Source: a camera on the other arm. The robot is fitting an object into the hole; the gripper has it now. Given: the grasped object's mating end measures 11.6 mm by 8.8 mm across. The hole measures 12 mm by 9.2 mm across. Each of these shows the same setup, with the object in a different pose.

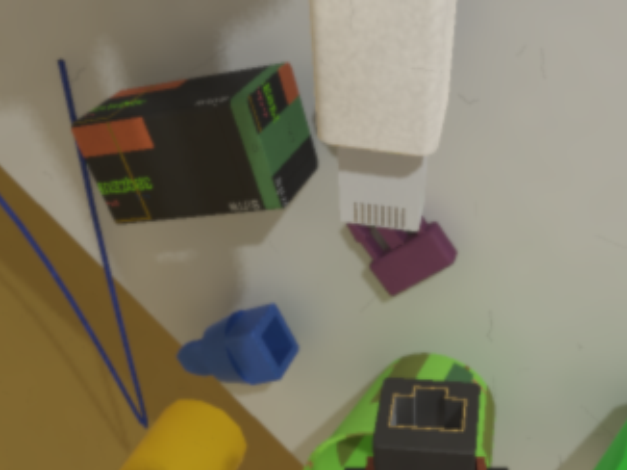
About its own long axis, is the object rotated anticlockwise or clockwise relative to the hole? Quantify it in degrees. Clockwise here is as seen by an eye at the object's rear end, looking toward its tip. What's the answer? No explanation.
Clockwise, 2°
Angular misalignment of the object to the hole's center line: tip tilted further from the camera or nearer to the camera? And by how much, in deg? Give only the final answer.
Further, 6°
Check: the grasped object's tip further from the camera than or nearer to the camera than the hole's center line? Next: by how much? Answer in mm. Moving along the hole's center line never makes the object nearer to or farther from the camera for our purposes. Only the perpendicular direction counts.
Further, 12.9 mm
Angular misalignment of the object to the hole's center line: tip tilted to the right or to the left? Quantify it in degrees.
Left, 3°
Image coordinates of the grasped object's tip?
(382, 213)
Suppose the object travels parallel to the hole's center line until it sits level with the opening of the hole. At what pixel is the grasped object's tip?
(389, 360)

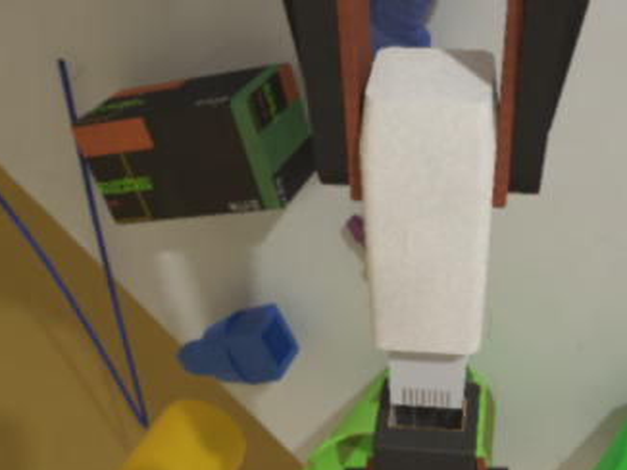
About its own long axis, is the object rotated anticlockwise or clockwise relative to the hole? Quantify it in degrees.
0°
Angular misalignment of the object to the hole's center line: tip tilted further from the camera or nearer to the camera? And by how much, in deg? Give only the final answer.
0°
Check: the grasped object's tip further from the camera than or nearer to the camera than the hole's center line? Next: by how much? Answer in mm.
0.0 mm
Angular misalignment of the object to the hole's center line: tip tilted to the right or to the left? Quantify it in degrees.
0°
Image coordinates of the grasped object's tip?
(428, 392)
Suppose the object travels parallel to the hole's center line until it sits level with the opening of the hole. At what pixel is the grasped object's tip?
(427, 412)

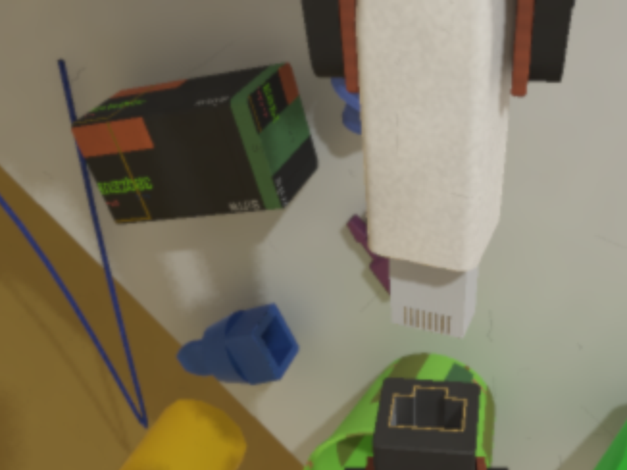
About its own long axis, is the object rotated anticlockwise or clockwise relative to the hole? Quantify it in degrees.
Clockwise, 13°
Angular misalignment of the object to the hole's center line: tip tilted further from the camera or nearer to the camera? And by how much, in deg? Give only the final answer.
0°
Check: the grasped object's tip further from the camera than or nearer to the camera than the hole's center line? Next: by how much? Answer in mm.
Further, 5.2 mm
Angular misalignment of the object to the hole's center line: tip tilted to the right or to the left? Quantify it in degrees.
0°
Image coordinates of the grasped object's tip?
(433, 318)
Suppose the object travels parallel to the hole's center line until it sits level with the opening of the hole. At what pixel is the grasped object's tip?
(432, 390)

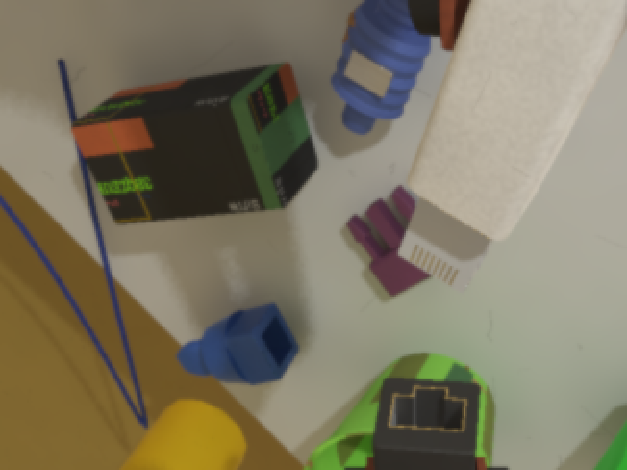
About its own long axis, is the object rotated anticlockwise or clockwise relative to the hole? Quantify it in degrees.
Clockwise, 19°
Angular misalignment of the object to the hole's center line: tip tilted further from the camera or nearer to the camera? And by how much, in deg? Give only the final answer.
Further, 10°
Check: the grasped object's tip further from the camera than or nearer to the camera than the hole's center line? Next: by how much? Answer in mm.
Further, 11.2 mm
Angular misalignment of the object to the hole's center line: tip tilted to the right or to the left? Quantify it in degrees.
Left, 17°
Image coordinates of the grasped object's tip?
(438, 262)
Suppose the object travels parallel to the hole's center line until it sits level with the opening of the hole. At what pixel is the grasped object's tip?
(435, 366)

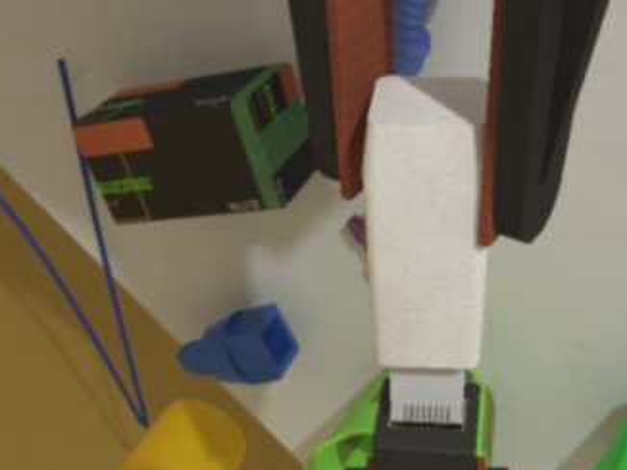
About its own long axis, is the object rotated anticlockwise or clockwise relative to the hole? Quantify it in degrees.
Anticlockwise, 2°
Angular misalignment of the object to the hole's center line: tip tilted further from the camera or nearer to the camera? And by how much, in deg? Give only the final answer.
Nearer, 2°
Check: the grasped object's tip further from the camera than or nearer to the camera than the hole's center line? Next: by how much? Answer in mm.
0.0 mm
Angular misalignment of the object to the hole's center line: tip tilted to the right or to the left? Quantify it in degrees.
0°
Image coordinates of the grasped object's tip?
(427, 409)
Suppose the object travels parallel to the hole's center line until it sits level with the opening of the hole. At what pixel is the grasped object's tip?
(427, 412)

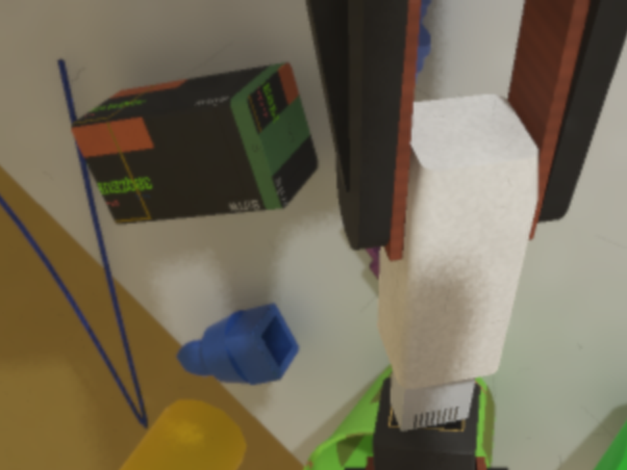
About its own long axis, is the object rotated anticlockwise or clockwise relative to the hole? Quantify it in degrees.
Anticlockwise, 23°
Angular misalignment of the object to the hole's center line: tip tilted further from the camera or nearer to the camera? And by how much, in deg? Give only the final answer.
Further, 5°
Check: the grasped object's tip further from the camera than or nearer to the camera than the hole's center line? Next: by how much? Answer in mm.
Nearer, 0.1 mm
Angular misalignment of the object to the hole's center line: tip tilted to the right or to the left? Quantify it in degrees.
Left, 4°
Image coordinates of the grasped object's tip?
(428, 410)
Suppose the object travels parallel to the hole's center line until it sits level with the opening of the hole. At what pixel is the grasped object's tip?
(428, 413)

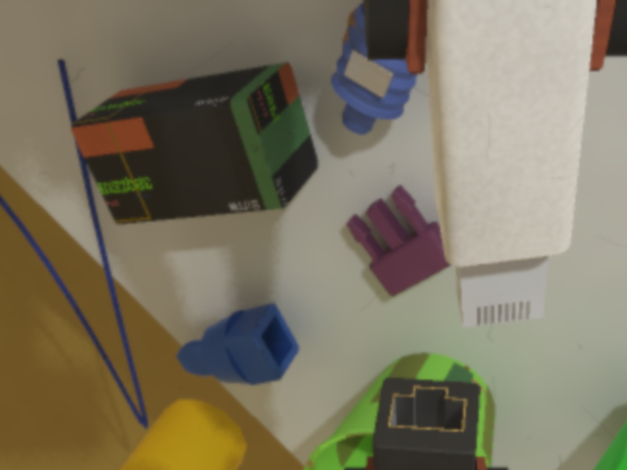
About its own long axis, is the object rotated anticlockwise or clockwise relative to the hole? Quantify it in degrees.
Anticlockwise, 11°
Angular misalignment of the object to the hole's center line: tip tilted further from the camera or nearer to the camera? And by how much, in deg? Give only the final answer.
Further, 7°
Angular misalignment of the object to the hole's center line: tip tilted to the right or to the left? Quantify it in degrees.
Right, 4°
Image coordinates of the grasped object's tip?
(499, 307)
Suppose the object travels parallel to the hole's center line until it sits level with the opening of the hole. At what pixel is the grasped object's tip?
(488, 413)

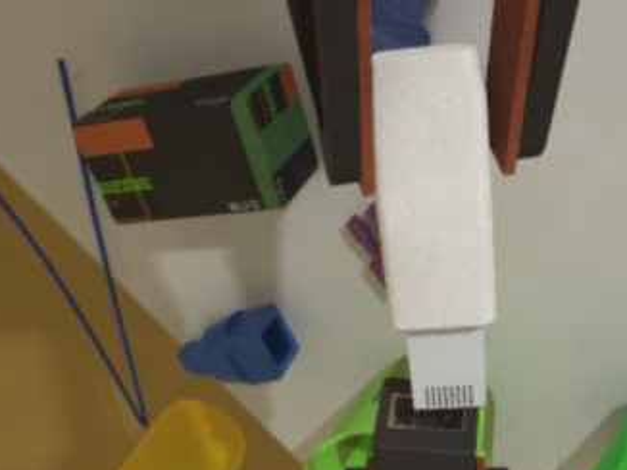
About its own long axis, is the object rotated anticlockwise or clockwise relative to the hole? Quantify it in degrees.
Anticlockwise, 2°
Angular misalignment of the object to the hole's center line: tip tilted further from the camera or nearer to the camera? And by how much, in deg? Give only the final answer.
Nearer, 19°
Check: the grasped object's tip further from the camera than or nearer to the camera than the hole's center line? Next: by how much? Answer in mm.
0.0 mm
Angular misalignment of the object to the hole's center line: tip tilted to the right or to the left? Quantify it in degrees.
Right, 6°
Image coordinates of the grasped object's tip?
(450, 399)
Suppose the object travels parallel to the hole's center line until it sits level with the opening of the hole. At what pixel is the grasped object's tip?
(450, 413)
